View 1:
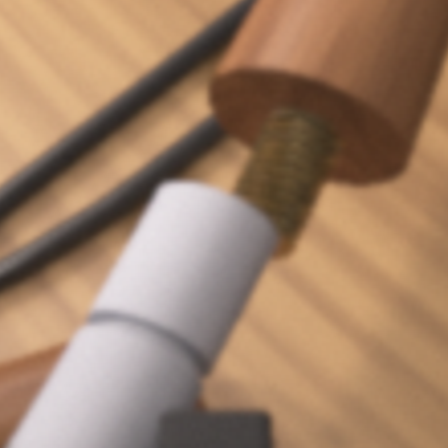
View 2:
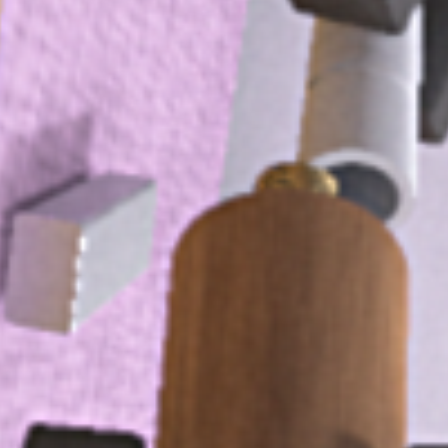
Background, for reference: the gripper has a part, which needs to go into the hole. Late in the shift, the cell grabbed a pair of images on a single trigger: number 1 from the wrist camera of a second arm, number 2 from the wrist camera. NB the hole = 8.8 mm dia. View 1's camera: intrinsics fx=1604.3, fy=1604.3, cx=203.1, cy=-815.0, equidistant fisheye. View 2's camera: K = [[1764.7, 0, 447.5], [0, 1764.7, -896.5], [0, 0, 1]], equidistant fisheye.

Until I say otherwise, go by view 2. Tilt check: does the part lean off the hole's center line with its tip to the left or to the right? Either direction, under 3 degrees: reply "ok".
ok
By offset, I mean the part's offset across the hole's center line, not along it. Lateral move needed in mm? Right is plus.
5 mm
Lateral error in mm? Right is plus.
-5 mm
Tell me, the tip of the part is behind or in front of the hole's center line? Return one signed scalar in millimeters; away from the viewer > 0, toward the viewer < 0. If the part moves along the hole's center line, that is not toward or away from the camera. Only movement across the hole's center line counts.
-1
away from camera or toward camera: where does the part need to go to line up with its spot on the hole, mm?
away from camera, 1 mm
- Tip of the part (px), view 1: [253, 239]
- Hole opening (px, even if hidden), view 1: [217, 219]
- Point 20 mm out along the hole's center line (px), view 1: [301, 55]
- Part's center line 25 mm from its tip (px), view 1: [350, 36]
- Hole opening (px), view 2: [353, 197]
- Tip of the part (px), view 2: [294, 190]
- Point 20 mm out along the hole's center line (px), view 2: [344, 332]
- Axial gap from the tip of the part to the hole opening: 2 mm
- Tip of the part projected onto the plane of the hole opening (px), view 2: [295, 180]
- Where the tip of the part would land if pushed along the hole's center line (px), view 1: [246, 253]
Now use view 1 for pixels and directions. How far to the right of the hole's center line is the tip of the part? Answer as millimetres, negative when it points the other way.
4
